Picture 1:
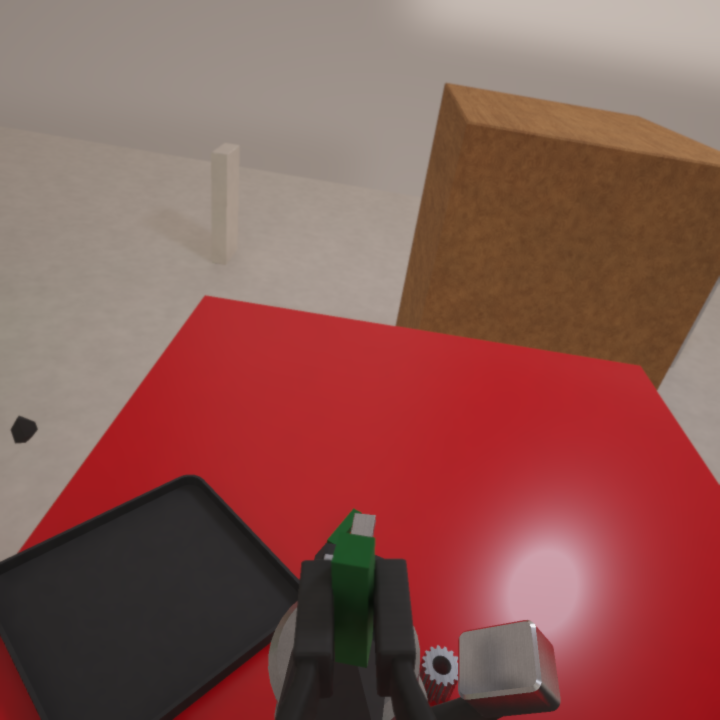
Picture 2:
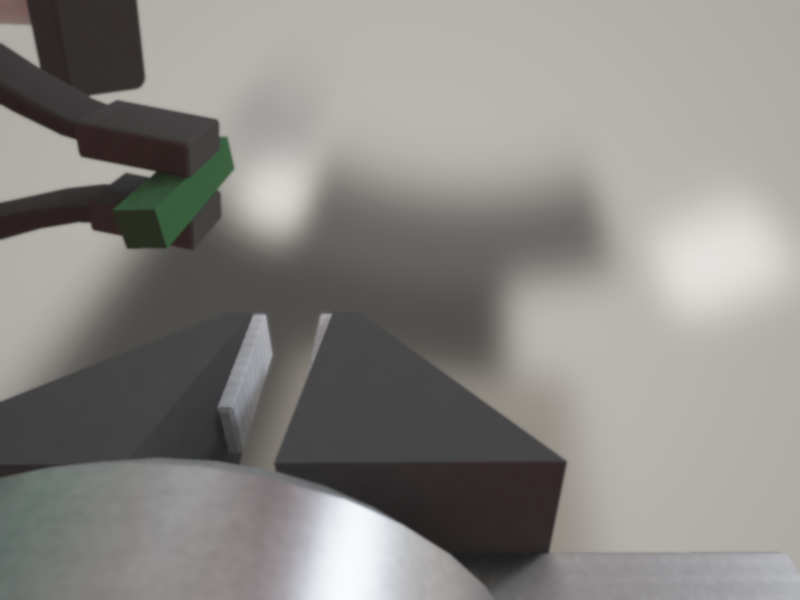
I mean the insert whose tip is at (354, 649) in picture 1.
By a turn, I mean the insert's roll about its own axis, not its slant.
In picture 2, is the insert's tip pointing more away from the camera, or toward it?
toward

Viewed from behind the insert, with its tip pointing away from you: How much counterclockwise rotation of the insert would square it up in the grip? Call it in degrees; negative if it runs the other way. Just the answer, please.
12
